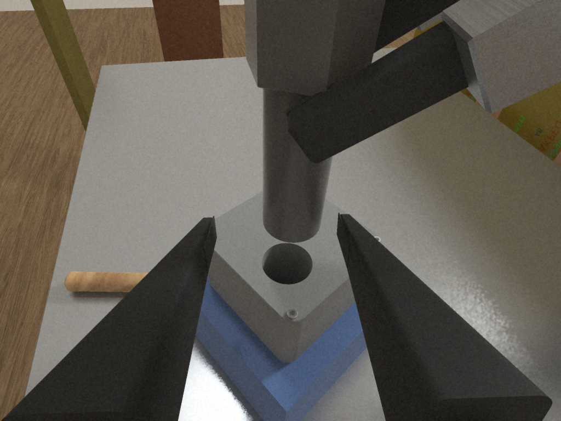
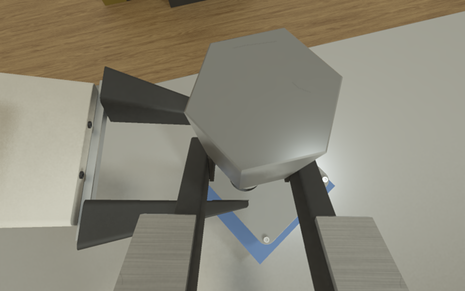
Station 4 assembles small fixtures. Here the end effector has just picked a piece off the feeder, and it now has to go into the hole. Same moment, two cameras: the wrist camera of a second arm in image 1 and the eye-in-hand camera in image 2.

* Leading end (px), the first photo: (291, 220)
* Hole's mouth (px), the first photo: (287, 262)
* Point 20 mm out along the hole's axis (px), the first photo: (289, 241)
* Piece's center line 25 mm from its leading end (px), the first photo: (295, 183)
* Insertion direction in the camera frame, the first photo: [-0.04, 0.70, 0.71]
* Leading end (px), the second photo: (246, 170)
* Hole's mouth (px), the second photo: (245, 175)
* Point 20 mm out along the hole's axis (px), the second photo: (246, 172)
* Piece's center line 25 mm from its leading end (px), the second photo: (247, 164)
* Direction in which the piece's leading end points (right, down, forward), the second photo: [0.02, 0.25, 0.97]
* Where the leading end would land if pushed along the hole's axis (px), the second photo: (244, 175)
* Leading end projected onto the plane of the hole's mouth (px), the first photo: (288, 263)
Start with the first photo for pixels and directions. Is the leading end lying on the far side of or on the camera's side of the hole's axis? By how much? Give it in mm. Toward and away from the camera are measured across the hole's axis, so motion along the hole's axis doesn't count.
0.7 mm to the camera's side
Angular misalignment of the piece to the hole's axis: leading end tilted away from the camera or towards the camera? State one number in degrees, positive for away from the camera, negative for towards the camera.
0.5
